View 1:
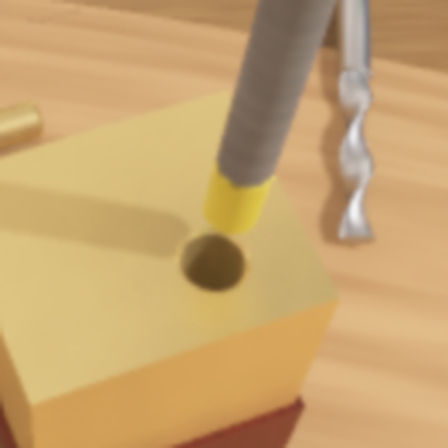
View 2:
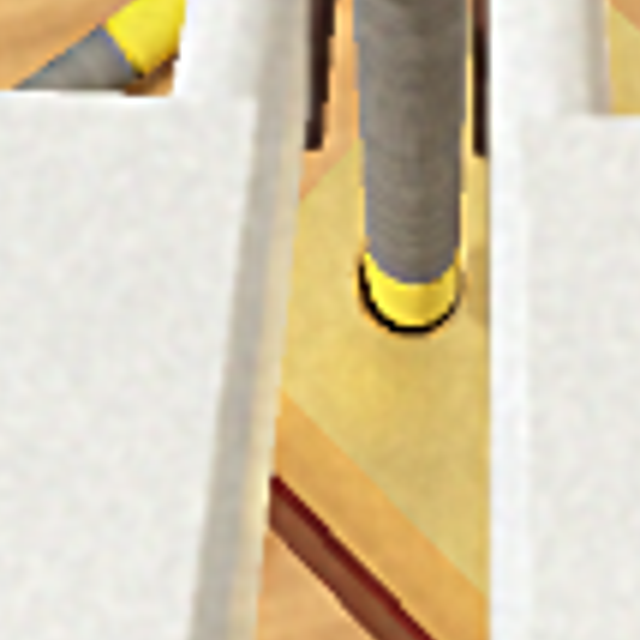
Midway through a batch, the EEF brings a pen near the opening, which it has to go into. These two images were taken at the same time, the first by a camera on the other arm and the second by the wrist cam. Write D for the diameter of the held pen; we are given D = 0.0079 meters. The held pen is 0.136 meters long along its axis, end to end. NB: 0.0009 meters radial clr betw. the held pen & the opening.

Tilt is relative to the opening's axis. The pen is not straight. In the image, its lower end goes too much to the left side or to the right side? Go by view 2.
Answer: right

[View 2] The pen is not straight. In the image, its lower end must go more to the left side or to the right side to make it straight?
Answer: left

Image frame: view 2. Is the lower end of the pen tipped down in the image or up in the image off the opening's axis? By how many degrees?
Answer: 0°

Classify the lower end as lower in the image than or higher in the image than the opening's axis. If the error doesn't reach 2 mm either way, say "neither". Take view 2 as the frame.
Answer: lower

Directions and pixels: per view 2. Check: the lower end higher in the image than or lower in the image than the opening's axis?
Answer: lower
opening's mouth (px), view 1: (213, 260)
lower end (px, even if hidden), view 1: (229, 213)
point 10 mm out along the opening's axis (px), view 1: (221, 224)
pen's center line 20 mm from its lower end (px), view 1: (254, 134)
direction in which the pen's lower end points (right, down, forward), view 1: [-0.06, 0.29, 0.96]
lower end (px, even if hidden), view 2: (413, 281)
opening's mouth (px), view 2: (411, 277)
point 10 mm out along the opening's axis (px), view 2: (416, 246)
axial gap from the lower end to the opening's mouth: 9 mm
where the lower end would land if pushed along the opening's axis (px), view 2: (409, 308)
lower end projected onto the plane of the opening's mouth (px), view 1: (222, 246)
